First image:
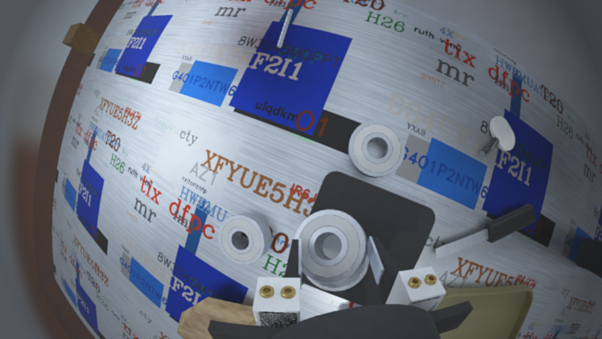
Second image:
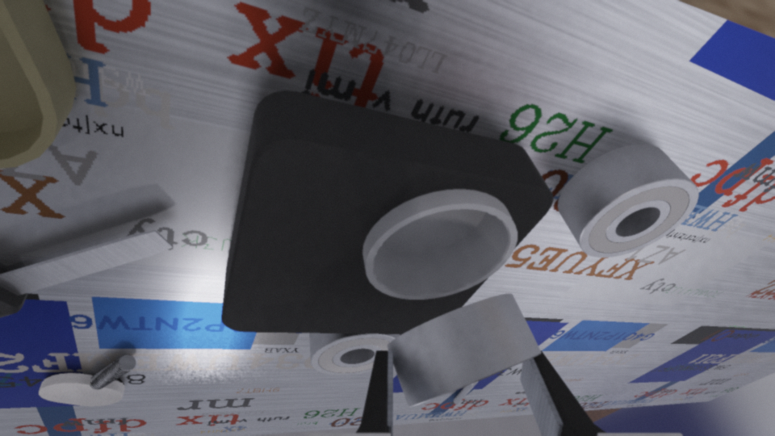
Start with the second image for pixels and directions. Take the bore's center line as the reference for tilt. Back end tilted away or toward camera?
away
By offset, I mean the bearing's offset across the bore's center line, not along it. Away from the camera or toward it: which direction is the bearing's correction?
Toward the camera.
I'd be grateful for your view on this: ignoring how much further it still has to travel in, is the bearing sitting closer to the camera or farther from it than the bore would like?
farther
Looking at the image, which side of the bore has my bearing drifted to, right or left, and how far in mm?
Left, 4 mm
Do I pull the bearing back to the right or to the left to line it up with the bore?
right
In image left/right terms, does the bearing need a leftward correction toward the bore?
No
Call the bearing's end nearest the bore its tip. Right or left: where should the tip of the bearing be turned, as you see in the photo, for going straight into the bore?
right
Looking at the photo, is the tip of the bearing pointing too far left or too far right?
It's pointing too far left.
